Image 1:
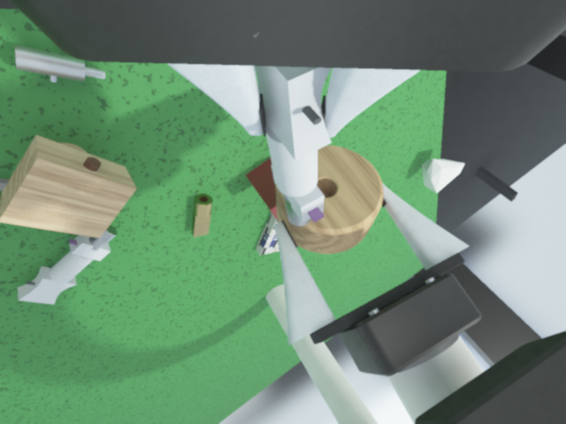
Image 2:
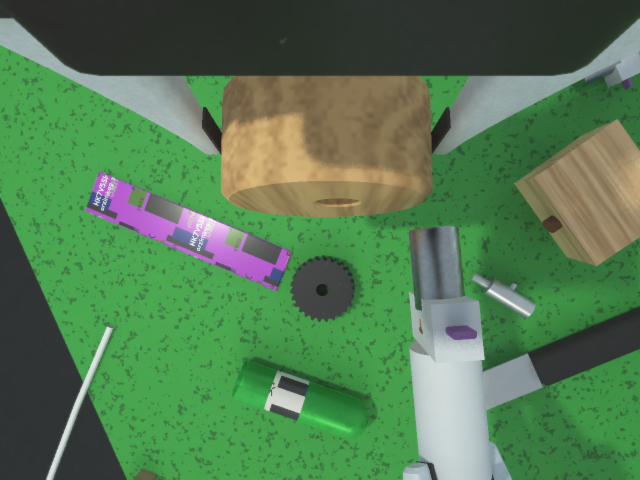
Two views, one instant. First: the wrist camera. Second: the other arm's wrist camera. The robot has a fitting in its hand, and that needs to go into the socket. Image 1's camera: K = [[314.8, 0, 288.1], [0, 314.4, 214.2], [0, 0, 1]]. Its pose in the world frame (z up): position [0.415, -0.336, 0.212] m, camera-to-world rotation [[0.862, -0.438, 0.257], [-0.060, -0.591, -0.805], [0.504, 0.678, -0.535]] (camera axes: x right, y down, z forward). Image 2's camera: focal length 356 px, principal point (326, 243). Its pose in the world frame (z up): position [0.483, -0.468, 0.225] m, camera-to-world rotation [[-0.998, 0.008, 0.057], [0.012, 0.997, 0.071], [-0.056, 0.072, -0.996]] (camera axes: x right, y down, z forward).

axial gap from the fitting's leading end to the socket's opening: 9.3 mm
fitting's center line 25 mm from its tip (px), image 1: (297, 187)

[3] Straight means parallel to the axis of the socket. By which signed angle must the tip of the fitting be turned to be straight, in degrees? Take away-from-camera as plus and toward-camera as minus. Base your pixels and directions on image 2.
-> +3°

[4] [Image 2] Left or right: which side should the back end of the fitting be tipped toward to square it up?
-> Left

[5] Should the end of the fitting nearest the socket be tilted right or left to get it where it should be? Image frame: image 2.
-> right
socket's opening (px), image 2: (337, 203)
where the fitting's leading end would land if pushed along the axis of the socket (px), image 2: (432, 193)

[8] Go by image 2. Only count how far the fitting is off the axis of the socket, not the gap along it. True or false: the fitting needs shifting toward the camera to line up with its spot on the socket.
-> False

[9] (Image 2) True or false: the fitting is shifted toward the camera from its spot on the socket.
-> True
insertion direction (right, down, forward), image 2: [0.00, -1.00, 0.07]
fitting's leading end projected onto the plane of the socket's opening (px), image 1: (299, 224)
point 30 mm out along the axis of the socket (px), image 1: (332, 152)
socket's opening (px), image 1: (325, 187)
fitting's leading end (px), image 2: (432, 228)
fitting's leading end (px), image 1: (300, 215)
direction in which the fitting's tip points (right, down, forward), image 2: [-0.08, -1.00, 0.02]
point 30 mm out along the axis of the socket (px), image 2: (337, 302)
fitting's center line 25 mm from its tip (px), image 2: (441, 323)

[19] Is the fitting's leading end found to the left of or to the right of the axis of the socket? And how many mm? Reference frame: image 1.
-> 11.3 mm left

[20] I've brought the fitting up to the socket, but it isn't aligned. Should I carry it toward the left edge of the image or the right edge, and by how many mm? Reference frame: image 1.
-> The right edge, 11.3 mm
